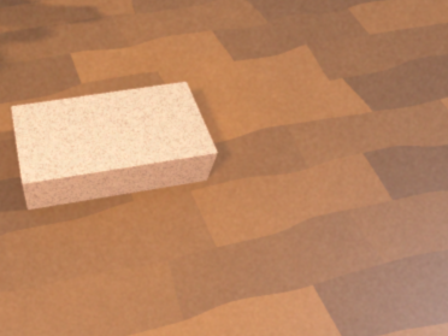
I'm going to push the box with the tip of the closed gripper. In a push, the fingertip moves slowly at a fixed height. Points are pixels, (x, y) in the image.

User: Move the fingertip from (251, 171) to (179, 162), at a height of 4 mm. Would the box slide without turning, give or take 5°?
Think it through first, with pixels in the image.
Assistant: In the image, it goes mostly left.
The center of mass is at (109, 143). Projected to the push's height, it's at (108, 152).
The push's line passes through the center of mass.
Pushing left, through the center of mass, slides it with almost no turn.
Answer: Yes.
